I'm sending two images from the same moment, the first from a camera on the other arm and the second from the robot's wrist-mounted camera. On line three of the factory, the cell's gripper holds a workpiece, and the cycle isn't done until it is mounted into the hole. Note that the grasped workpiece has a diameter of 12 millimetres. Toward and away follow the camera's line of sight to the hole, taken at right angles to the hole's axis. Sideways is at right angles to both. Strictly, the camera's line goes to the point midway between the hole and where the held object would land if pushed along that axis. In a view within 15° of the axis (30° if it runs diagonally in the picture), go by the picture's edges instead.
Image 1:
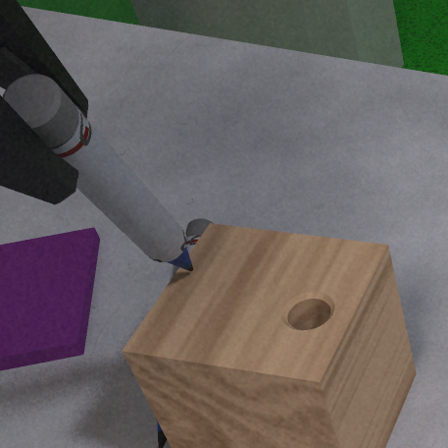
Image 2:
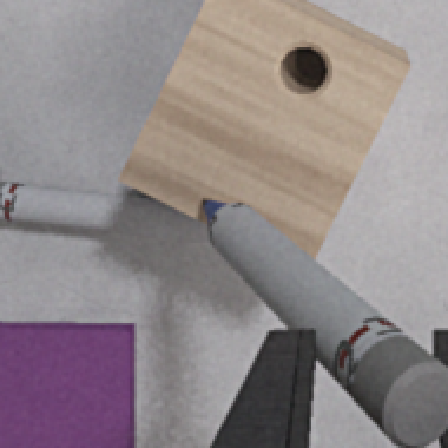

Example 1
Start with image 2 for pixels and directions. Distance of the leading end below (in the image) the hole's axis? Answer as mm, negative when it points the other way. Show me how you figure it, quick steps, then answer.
Leading end at (204, 200), hole at (302, 71)
Gap along the axis ≈ 2.1 mm
Pushed straight in, it lands at (206, 198)
Its miss has a component of 127.9 px toward the bottom of the picture
Scale that way ≈ 3.87 px/mm
Offset = 127.9 / 3.87 = 33.0 mm
=> 33.0

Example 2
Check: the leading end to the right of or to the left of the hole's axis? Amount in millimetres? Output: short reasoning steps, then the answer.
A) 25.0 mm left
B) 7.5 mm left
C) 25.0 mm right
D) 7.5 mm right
Leading end at (204, 200), hole at (302, 71)
Gap along the axis ≈ 2.1 mm
Pushed straight in, it lands at (206, 198)
Its miss has a component of 97.0 px to the left
Scale that way ≈ 3.88 px/mm
Offset = 97.0 / 3.88 = 25.0 mm
=> A

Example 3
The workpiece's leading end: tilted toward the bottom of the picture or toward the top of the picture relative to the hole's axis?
Up
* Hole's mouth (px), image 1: (308, 310)
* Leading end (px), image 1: (191, 269)
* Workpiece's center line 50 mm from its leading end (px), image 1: (132, 207)
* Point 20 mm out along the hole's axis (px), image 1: (292, 259)
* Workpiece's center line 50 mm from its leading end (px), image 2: (273, 265)
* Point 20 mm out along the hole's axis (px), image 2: (293, 79)
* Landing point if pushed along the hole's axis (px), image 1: (193, 274)

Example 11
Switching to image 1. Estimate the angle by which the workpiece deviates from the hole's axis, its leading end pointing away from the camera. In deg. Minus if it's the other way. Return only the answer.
28

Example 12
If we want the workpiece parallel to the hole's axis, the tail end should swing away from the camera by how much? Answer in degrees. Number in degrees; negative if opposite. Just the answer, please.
28
